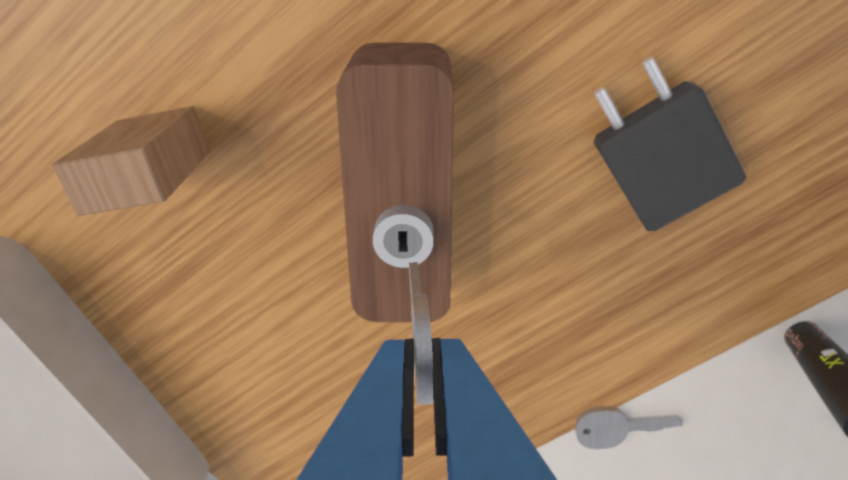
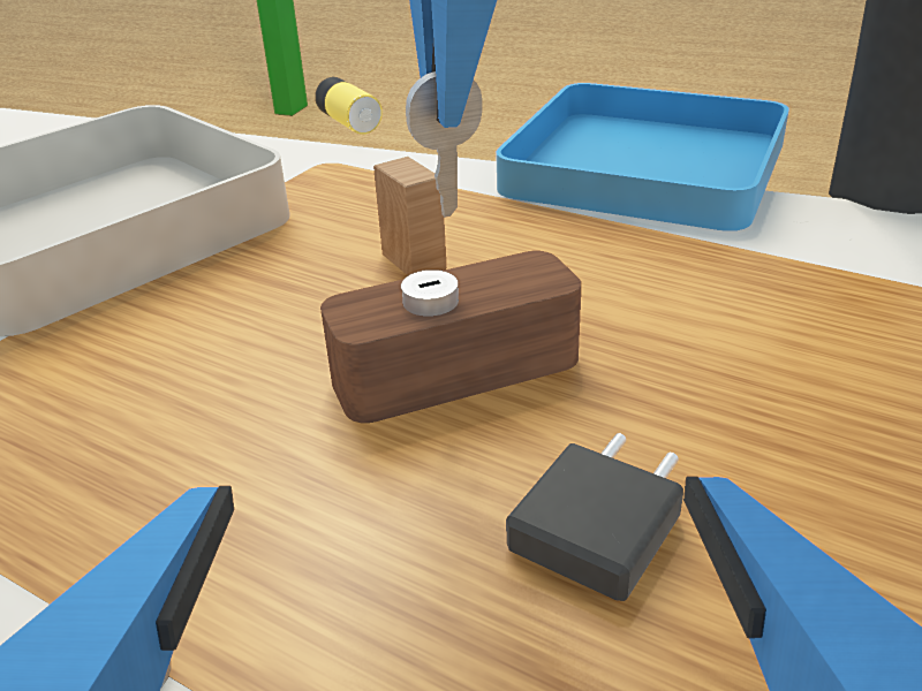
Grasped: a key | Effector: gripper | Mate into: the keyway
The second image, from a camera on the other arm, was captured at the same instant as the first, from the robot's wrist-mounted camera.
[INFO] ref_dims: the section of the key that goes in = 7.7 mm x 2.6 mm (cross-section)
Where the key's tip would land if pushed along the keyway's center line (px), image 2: (449, 286)
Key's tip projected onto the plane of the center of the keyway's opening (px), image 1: (416, 225)
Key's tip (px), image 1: (413, 268)
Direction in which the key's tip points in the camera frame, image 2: [0.00, 0.78, 0.63]
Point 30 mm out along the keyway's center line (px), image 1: (398, 288)
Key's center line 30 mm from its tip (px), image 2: (444, 135)
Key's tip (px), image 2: (446, 215)
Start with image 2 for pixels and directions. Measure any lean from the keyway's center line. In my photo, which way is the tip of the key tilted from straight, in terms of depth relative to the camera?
Away from the camera
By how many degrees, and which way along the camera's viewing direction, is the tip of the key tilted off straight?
5° away from the camera
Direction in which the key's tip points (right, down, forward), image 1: [-0.07, -0.47, 0.88]
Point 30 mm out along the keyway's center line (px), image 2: (424, 210)
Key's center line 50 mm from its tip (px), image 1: (424, 378)
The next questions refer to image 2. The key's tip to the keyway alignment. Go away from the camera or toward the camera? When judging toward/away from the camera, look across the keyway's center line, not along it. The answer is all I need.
Away
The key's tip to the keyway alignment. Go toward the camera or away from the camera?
Away
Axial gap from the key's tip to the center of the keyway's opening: 28.9 mm
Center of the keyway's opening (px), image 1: (402, 241)
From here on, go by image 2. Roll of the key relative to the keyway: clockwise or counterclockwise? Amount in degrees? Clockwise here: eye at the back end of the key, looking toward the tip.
Counterclockwise, 1°
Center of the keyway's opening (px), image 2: (429, 284)
